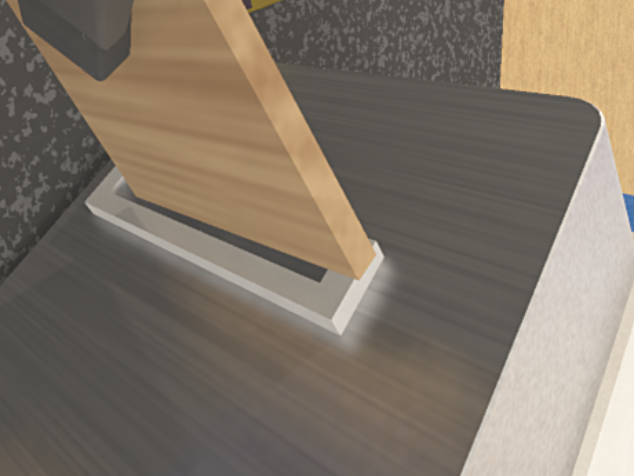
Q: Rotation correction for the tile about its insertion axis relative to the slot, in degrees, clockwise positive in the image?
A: -2
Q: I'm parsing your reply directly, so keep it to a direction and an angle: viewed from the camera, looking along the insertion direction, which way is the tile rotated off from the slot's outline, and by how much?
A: clockwise 2°
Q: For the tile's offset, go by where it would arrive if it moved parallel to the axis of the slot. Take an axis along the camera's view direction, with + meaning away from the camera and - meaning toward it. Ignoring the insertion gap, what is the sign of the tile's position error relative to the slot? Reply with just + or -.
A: -
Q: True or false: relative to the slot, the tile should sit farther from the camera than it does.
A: True
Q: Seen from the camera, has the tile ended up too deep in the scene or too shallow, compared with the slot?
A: Too shallow
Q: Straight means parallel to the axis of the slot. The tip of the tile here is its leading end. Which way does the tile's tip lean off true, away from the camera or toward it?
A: Toward
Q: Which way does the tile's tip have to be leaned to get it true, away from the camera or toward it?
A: Away
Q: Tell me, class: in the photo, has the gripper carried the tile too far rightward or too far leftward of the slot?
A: It has carried it too far rightward.
